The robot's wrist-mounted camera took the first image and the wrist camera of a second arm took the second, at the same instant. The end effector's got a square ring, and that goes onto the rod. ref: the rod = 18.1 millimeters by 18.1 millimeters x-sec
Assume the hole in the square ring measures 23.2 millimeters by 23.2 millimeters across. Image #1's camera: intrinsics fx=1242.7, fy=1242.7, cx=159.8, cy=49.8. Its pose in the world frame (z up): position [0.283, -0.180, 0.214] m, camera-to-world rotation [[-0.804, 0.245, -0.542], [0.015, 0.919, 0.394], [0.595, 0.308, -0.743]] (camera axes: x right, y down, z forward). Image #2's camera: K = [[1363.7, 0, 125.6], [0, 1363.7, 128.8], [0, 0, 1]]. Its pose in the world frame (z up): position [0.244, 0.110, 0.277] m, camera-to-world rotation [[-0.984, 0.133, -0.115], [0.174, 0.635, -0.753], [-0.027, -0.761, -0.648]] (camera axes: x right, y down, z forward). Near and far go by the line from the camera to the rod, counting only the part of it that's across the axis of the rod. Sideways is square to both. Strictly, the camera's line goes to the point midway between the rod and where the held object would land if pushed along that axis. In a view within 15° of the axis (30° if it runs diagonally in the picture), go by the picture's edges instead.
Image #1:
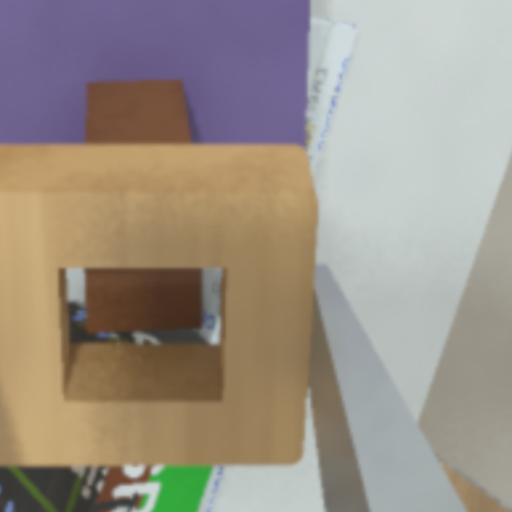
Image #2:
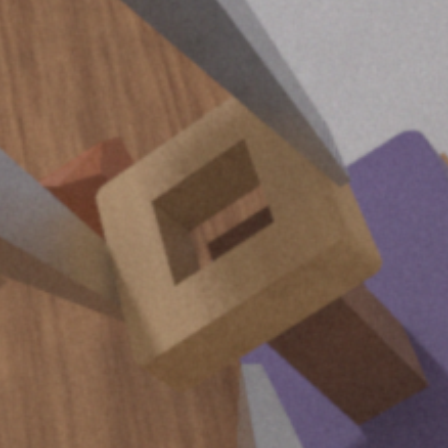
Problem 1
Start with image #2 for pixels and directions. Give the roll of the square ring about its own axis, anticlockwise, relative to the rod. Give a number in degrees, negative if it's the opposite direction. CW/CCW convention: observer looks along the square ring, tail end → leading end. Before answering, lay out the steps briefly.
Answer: Across its leading end, its midline runs from [154, 304] to [347, 178]
Matched to the rod, that would run from [154, 305] to [346, 177]
So it's rolled about 1° clockwise
=> -1

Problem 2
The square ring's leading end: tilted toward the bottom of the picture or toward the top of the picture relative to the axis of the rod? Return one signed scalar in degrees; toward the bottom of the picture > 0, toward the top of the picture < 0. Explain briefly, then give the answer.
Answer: Leading end at [248, 243]
10 mm back along its center line: [219, 219]
If it were straight, that would be at [221, 217]
The difference has a component of 2.5 px toward the bottom of the picture
At about 5.17 px/mm, that's 2.5 / 5.17 = 0.5 mm
Its tail end leans asin(0.5 / 10) = 3° that way, so its leading end points toward the top of the picture
=> -3
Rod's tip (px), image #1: [144, 281]
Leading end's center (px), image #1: [143, 281]
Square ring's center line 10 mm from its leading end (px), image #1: [143, 321]
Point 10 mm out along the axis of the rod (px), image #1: [146, 320]
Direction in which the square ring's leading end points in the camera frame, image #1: [0.00, -0.42, 0.91]
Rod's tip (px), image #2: [254, 251]
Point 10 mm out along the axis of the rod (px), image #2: [227, 225]
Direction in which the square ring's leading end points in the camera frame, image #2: [0.60, 0.52, 0.61]
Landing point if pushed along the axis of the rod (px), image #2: [252, 247]
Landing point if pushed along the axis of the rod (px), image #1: [143, 274]
